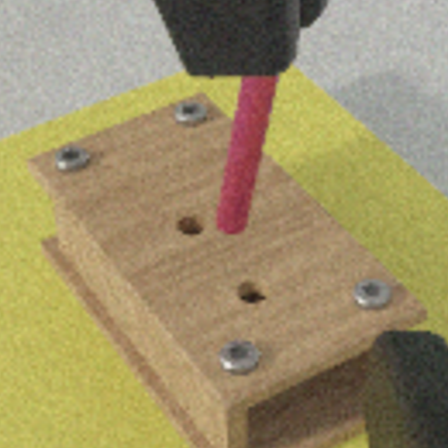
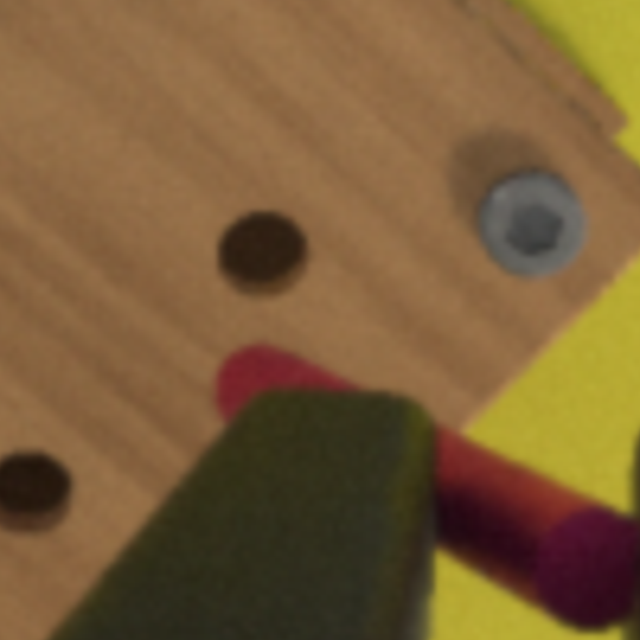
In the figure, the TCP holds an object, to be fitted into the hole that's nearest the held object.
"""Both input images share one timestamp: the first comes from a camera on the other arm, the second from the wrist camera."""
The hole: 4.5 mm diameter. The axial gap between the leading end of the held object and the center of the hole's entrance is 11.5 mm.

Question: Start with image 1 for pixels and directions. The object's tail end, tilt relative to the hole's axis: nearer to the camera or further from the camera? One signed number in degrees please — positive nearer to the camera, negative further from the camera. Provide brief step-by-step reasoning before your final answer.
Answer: Tip at [231, 221]
20 mm back along its center line: [250, 124]
If it were straight, that would be at [226, 98]
The difference has a component of 22.0 px nearer to the camera
At about 4.88 px/mm, that's 22.0 / 4.88 = 4.5 mm
Its tail end leans asin(4.5 / 20) = 13° that way, so its tip points further from the camera
Final answer: 13
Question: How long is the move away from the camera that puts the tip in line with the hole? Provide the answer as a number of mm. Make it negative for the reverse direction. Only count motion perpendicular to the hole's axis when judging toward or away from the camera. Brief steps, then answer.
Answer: Image 1: tip at [231, 221], hole at [252, 291]
Image 2: tip at [259, 389], hole at [263, 255]
Let g be the gap along the axis, d the offset away from image 1's camera, and s the offset to the right in image 1
s ≈ -2.5 mm
In image 1 it looks 9.3 mm out along the axis: 0.72 g + 0.7 d + 0.01 s = 9.3
In image 2 it looks -1.4 mm across the axis (right is positive): -1.0 d - 0.09 s = -1.4
Solving: g = 11.4 mm, d = 1.6 mm
Final answer: -1.6
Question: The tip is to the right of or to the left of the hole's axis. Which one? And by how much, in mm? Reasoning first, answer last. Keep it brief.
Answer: Tip at [231, 221], hole at [252, 291]
Gap along the axis ≈ 11.5 mm
Pushed straight in, it lands at [233, 284]
Its miss has a component of 18.4 px to the left
Scale that way ≈ 7.28 px/mm
Offset = 18.4 / 7.28 = 2.5 mm
Final answer: Left, 2.5 mm
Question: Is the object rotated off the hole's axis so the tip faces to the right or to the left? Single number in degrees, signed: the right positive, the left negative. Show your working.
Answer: Tip at [231, 221]
20 mm back along its center line: [250, 124]
If it were straight, that would be at [226, 98]
The difference has a component of 23.6 px to the right
At about 8.28 px/mm, that's 23.6 / 8.28 = 2.9 mm
Its tail end leans asin(2.9 / 20) = 8° that way, so its tip points to the left
Final answer: -8
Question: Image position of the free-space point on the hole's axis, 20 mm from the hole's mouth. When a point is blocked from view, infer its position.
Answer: [249, 178]
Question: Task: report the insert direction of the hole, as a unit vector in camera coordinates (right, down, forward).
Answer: [0.02, 0.72, 0.70]
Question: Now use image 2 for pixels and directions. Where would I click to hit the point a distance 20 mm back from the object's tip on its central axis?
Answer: [376, 452]
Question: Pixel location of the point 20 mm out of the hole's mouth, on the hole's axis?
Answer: [290, 391]
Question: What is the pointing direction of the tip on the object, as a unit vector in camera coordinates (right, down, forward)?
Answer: [-0.36, -0.11, 0.93]
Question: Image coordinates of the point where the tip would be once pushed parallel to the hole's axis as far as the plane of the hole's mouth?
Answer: [245, 311]
